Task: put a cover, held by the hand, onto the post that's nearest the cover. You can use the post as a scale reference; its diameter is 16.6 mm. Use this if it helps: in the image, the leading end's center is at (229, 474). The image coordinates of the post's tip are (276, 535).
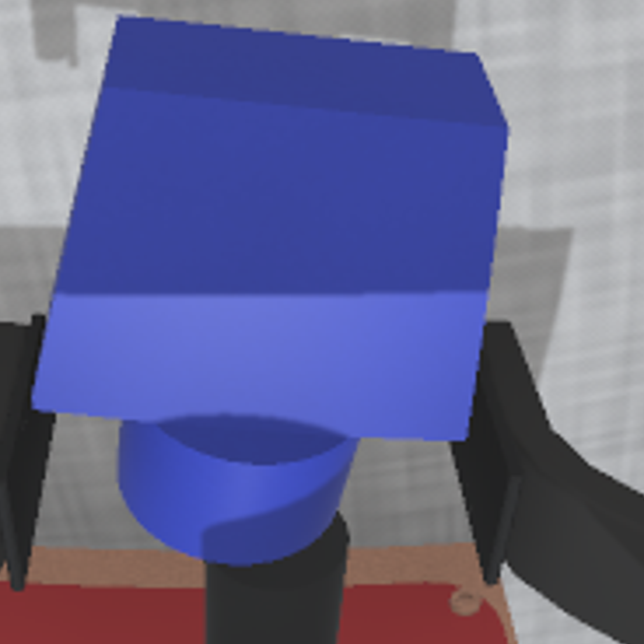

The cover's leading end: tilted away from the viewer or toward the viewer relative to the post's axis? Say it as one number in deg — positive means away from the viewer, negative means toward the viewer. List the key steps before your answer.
If it were straight, the cover would be seen about 46° from end-on
It's seen about 40° from end-on
Its rear end leans 46 - 40 = 6° toward the viewer, so its leading end points away from the viewer
Answer: 6
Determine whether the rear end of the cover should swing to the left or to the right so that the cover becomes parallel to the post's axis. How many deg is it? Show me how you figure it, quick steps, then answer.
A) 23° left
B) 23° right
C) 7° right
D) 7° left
Leading end at (229, 474)
50 mm back along its center line: (305, 74)
If it were straight, that would be at (233, 43)
The difference has a component of 72.5 px to the right
At about 12.05 px/mm, that's 72.5 / 12.05 = 6.0 mm
Its rear end leans asin(6.0 / 50) = 7° that way, so its leading end points to the left
Answer: D
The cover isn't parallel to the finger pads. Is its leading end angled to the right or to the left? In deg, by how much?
left, 7°
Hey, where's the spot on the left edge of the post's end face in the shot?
(203, 533)
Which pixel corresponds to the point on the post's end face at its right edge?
(349, 536)
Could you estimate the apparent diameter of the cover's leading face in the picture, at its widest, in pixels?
225 px
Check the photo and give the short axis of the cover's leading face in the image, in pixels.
169 px
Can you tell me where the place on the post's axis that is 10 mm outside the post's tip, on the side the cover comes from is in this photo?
(279, 474)
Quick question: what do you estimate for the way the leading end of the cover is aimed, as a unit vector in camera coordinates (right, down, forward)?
[-0.12, 0.87, 0.48]
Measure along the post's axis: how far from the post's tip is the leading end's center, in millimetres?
10.0 mm
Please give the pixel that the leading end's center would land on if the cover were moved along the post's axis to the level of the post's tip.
(229, 535)
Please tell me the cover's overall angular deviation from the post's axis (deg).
9°
